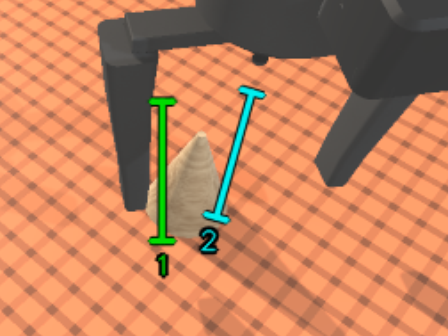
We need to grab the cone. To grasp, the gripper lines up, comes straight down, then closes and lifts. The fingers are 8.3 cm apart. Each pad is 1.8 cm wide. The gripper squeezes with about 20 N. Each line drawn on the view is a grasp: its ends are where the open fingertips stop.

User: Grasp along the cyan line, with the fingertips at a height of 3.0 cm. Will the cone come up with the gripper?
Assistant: No
